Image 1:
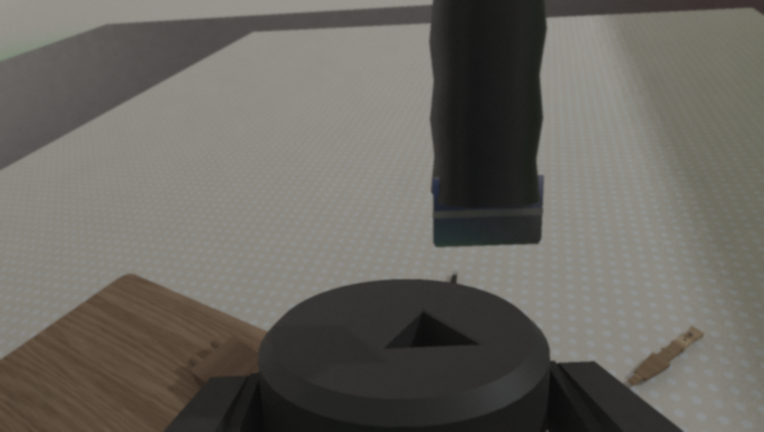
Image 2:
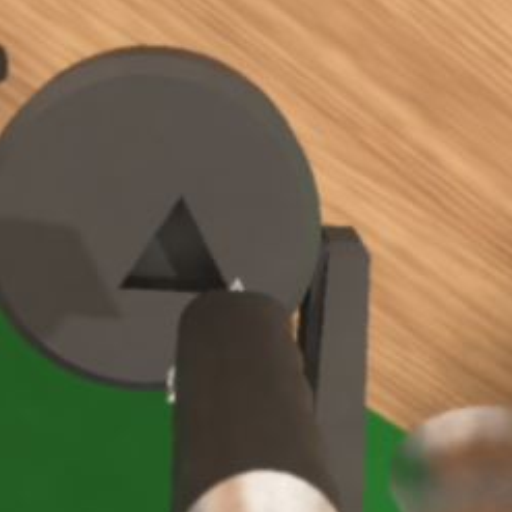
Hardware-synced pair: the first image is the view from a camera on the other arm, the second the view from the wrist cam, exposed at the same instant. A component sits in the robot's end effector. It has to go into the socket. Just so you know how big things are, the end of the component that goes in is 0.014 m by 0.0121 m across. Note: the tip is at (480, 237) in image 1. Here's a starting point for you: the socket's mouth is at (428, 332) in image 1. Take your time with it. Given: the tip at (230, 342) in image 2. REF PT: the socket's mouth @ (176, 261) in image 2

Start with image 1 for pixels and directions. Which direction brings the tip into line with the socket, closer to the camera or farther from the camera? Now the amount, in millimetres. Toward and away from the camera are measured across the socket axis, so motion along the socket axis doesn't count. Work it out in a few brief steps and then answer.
Image 1: tip at (480, 237), socket at (428, 332)
Image 2: tip at (230, 342), socket at (176, 261)
Let g be the gap along the axis, d the offset away from image 1's camera, and s the offset to the right in image 1
s ≈ 7.5 mm
In image 1 it looks 12.7 mm out along the axis: 0.89 g + 0.45 d - 0.02 s = 12.7
In image 2 it looks 9.3 mm out along the axis: 0.28 g - 0.94 d + 0.19 s = 9.3
Solving: g = 16.2 mm, d = -3.5 mm
=> farther, 3.5 mm

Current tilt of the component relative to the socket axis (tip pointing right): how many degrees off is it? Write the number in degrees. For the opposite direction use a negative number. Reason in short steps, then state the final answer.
Tip at (480, 237)
30 mm back along its center line: (484, 4)
If it were straight, that would be at (484, 4)
The difference has a component of 0.0 px right
At about 8.25 px/mm, that's 0.0 / 8.25 = 0.0 mm
Its tail end leans asin(0.0 / 30) = 0° that way
=> 0
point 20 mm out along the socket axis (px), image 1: (427, 205)
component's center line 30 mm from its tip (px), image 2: (243, 456)
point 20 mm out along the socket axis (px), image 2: (175, 310)
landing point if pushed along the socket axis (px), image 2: (226, 299)
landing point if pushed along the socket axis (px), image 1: (479, 345)
